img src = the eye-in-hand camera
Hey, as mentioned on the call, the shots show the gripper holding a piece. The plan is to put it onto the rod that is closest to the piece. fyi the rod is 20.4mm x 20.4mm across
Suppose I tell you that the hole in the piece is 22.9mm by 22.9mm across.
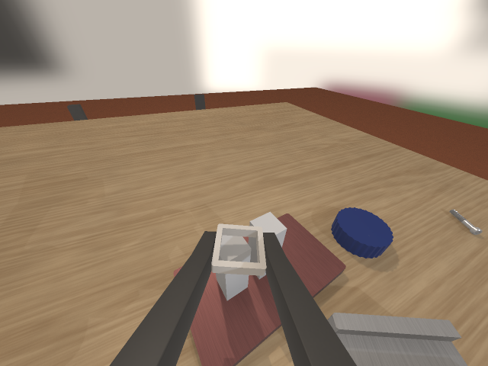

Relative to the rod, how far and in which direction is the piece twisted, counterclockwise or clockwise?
It's twisted 33° clockwise.

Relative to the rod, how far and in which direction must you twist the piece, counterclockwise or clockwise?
Twist it 33° counterclockwise.

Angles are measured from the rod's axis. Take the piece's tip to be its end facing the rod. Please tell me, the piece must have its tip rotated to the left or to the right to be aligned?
To the right.

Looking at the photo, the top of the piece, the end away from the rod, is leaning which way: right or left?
right

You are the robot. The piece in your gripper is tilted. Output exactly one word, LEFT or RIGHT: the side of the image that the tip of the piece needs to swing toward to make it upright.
RIGHT

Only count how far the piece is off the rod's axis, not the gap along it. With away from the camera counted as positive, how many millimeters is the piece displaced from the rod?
-10.1 mm

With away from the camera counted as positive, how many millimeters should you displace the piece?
10.1 mm

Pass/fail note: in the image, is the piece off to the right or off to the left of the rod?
Off to the right
